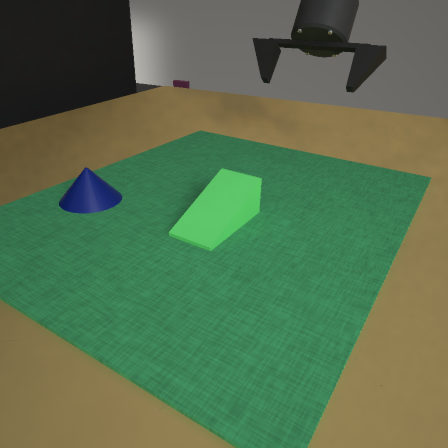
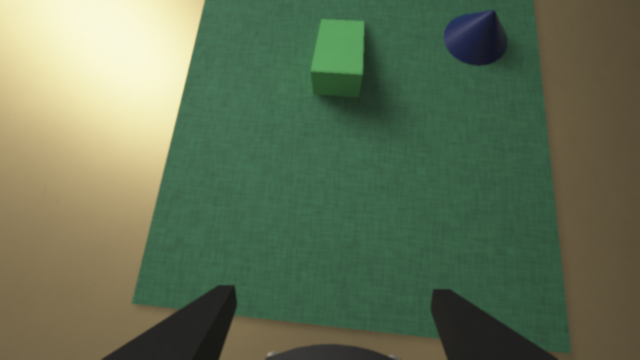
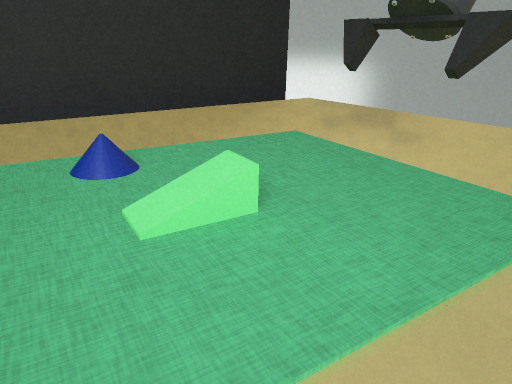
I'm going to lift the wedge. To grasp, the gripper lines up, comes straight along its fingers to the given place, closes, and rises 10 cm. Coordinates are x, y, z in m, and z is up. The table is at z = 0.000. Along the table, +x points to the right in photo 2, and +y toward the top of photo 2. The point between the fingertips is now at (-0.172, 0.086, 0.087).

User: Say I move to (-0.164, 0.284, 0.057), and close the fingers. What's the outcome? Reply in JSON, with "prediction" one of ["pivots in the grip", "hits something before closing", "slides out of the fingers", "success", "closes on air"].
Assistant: {"prediction": "closes on air"}

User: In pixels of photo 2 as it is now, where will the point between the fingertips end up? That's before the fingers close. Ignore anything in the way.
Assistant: (340, 6)

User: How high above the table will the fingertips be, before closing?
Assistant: 0.057 m
